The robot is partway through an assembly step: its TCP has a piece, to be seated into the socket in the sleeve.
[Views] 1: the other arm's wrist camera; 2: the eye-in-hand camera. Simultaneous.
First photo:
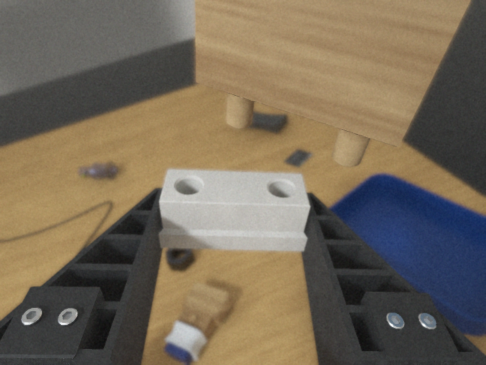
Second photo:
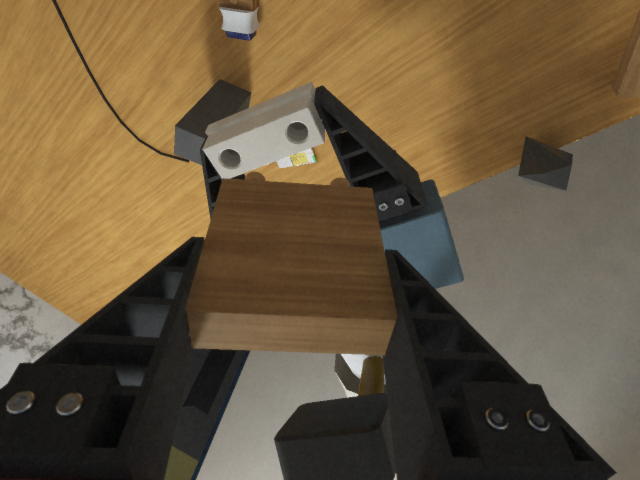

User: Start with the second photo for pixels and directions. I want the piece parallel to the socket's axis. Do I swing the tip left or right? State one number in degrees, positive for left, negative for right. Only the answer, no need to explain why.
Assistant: -2
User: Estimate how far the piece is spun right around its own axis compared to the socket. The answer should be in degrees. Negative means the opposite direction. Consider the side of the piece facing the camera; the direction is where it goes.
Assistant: 28
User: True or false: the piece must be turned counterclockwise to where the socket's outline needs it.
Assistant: True
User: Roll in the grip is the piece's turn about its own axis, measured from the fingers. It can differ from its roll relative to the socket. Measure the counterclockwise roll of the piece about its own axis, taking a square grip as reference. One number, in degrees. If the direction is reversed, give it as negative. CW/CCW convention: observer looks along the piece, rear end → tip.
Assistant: 1
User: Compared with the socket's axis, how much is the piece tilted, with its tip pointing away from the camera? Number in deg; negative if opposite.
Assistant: 0
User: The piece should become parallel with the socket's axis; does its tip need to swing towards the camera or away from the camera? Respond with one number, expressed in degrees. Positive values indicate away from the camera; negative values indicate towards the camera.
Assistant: 0
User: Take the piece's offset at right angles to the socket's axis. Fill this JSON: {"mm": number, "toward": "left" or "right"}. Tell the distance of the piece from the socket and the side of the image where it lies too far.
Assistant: {"mm": 16.6, "toward": "right"}
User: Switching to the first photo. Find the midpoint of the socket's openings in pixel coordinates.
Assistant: (235, 186)
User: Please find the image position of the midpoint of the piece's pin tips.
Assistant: (289, 140)
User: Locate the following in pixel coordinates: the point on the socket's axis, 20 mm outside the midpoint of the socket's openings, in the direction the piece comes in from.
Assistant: (238, 138)
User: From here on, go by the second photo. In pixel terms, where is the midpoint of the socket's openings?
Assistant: (262, 146)
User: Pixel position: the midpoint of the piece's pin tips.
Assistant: (297, 182)
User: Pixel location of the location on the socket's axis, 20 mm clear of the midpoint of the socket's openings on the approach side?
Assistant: (256, 170)
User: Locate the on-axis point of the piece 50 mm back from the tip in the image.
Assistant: (294, 273)
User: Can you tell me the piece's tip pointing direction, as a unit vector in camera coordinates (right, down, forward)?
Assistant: [-0.02, -0.65, 0.76]
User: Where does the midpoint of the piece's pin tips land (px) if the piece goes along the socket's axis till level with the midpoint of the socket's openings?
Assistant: (301, 151)
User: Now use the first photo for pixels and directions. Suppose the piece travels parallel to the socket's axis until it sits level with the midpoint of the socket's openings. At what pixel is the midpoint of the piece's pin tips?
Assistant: (278, 203)
